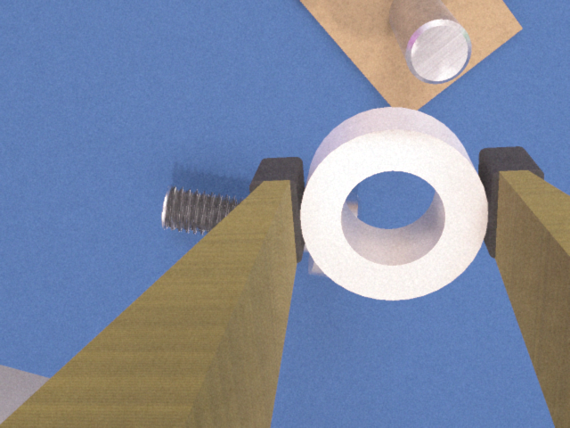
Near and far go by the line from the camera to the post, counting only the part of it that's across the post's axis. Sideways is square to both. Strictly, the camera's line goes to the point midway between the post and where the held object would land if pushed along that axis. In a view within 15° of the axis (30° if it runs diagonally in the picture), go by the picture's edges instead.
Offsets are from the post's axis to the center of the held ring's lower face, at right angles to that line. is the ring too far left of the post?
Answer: yes
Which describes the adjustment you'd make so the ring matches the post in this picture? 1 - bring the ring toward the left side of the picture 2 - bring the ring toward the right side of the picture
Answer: 2
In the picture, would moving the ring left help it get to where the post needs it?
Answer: No
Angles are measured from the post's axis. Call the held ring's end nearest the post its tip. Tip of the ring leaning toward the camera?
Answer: No
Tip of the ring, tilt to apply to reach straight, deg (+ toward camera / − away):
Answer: 8°
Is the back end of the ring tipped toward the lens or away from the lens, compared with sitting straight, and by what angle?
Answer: Toward the lens, 8°
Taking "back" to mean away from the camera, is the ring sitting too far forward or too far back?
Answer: too far back
